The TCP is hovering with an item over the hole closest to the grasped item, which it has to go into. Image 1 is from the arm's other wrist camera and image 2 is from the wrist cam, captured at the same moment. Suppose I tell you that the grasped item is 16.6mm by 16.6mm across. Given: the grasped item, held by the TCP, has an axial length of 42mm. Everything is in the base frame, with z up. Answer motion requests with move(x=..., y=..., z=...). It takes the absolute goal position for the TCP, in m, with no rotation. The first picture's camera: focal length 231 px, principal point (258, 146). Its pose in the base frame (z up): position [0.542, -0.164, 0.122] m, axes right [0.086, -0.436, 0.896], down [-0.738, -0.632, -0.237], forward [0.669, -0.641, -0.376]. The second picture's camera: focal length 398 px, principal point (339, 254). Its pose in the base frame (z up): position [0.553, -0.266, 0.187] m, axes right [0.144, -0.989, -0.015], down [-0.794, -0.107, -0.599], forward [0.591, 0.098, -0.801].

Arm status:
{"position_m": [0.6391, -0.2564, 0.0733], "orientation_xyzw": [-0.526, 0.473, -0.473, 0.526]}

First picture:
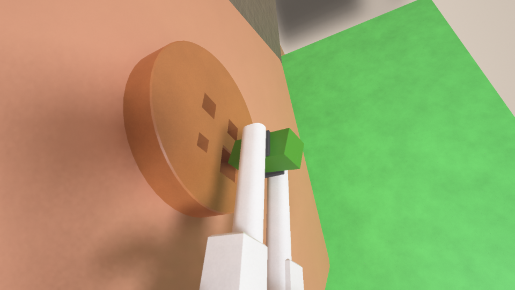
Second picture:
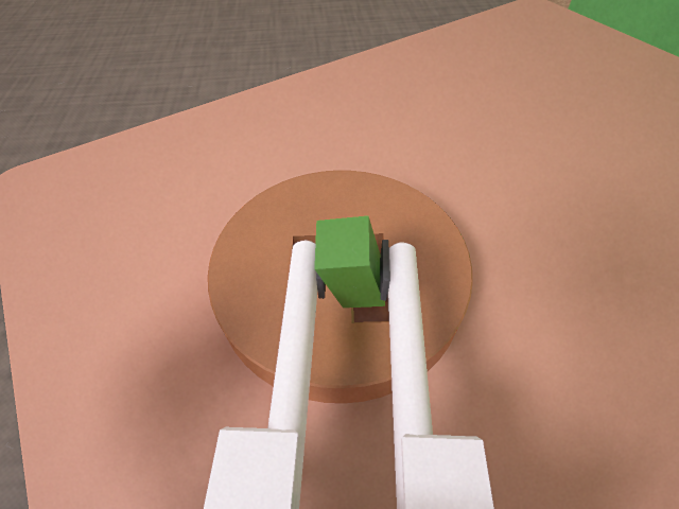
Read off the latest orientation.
[-0.526, 0.473, -0.473, 0.526]
